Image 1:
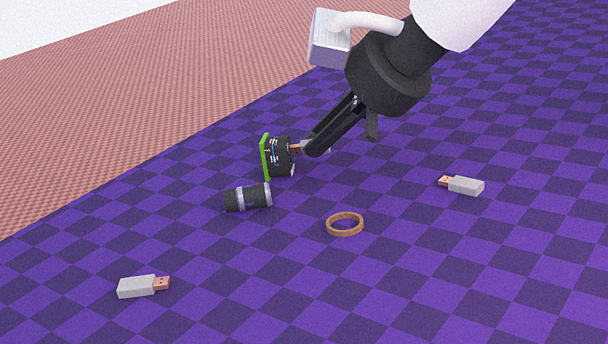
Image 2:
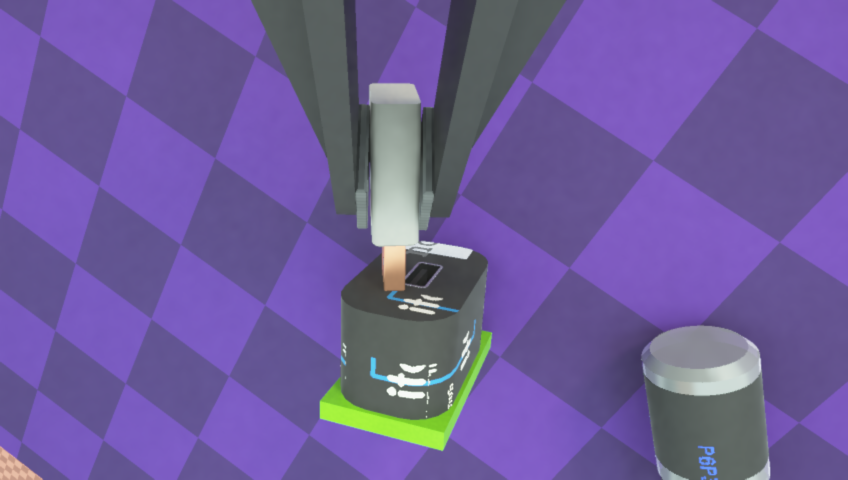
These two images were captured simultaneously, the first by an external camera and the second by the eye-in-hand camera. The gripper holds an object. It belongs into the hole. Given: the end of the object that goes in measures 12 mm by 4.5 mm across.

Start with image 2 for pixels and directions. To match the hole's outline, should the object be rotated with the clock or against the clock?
with

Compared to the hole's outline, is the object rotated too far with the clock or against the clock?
against

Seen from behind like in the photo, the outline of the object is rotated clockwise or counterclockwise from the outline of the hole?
counterclockwise

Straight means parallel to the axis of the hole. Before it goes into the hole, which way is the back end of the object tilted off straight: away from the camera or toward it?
The back end is tilted 5° toward the camera.

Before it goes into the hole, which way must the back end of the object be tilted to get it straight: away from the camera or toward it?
The back end must be tilted 5° away from the camera.

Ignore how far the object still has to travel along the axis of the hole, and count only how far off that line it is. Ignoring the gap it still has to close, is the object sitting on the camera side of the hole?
Yes

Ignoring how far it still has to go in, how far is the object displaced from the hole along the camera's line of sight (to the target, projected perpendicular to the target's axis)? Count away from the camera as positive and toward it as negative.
-4.0 mm

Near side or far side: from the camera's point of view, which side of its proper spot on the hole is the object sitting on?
Near side

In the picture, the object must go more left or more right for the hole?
More right
